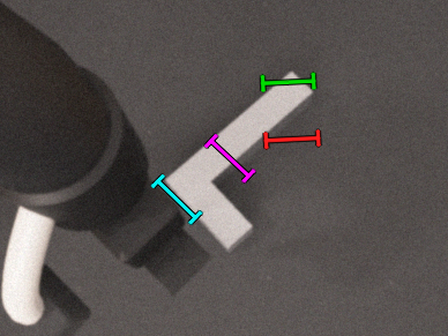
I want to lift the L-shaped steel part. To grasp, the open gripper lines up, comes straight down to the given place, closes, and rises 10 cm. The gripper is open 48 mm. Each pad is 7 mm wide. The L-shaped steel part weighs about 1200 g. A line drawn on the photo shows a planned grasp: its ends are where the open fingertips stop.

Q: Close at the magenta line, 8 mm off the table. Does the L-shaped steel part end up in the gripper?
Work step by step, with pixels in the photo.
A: Open fingertips: (211, 140) and (248, 175)
Way in: clear.
The fingers overlap it by 20 mm from their tips.
Width at the pads: 27 mm
Once gripped, the pads press on it head-on.
Weight: about 1200 g
Center of mass: (235, 160), 10 mm horizontally from the middle of where it's gripped
The pads can hold that.
Answer: Yes.
